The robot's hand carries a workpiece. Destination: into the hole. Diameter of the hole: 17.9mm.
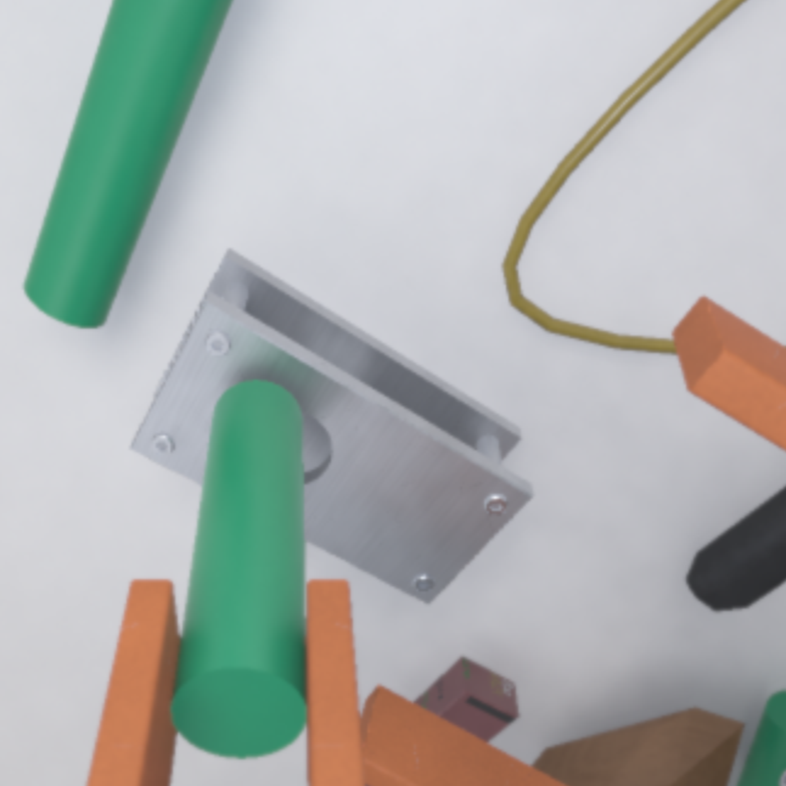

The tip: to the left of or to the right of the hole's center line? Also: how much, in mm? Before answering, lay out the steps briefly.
Tip at (257, 422), hole at (288, 449)
Gap along the axis ≈ 3.2 mm
Pushed straight in, it lands at (259, 413)
Its miss has a component of 35.9 px left
Scale that way ≈ 5.02 px/mm
Offset = 35.9 / 5.02 = 7.2 mm
So: 7.2 mm left
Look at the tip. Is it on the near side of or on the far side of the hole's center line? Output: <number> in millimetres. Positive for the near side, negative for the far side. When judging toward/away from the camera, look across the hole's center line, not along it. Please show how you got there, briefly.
Tip at (257, 422), hole at (288, 449)
Gap along the axis ≈ 3.2 mm
Pushed straight in, it lands at (259, 413)
Its miss has a component of 27.8 px to the near side
Scale that way ≈ 4.4 px/mm
Offset = 27.8 / 4.4 = 6.3 mm
So: 6.3
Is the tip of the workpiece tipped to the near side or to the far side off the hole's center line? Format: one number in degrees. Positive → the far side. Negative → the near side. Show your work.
Tip at (257, 422)
50 mm back along its center line: (247, 587)
If it were straight, that would be at (216, 586)
The difference has a component of 5.0 px to the near side
At about 5.0 px/mm, that's 5.0 / 5.0 = 1.0 mm
Its back end leans asin(1.0 / 50) = 1° that way, so its tip points to the far side
So: 1
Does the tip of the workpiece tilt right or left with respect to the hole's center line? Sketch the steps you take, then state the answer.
Tip at (257, 422)
50 mm back along its center line: (247, 587)
If it were straight, that would be at (216, 586)
The difference has a component of 30.2 px right
At about 6.66 px/mm, that's 30.2 / 6.66 = 4.5 mm
Its back end leans asin(4.5 / 50) = 5° that way, so its tip points left
So: left
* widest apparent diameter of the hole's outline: 88 px
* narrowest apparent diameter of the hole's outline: 76 px
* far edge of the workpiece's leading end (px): (250, 460)
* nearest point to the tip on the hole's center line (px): (287, 457)
